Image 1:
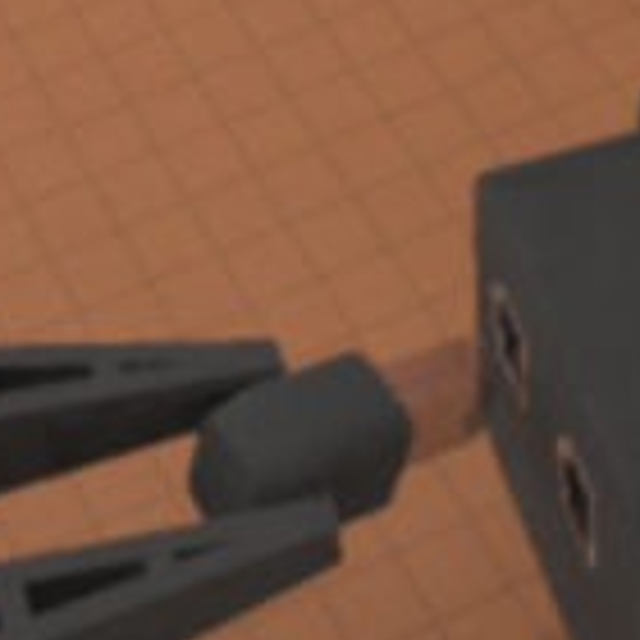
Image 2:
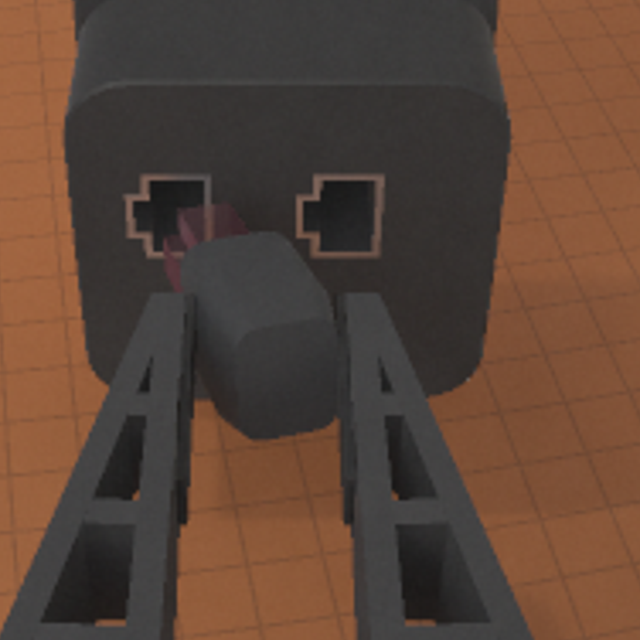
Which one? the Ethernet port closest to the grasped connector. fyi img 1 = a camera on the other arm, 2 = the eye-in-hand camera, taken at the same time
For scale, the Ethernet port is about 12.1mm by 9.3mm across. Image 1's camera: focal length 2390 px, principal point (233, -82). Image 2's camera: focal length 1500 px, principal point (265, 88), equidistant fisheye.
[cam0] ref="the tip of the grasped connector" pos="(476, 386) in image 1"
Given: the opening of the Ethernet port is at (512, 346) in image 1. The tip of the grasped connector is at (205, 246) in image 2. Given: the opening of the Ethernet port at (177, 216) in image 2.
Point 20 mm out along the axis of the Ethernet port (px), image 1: (349, 392)
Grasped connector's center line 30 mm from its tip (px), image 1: (262, 471)
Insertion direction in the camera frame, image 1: [0.96, -0.24, 0.12]
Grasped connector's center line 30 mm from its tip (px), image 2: (273, 357)
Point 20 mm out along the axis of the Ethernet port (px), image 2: (170, 325)
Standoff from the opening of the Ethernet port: 5.8 mm
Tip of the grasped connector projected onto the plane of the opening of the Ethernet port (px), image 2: (207, 217)
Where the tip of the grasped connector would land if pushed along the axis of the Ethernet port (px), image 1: (523, 372)
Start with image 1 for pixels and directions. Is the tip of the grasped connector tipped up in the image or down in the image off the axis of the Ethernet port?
Up
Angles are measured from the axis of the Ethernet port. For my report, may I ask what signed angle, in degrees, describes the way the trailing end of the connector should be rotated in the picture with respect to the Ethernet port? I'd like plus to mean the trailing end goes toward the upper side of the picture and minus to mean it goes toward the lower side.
+5°
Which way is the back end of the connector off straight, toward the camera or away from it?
Toward the camera, by 23°.
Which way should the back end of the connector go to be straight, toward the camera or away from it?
Away from the camera, by 23°.
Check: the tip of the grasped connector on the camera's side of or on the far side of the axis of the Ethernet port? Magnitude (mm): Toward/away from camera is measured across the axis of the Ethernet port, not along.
Camera's side, 2.0 mm
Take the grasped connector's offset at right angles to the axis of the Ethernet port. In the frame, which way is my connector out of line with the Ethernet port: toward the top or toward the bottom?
bottom
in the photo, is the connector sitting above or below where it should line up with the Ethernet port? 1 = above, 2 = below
2
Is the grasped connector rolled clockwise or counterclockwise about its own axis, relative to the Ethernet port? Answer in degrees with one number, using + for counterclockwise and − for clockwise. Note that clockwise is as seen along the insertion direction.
0
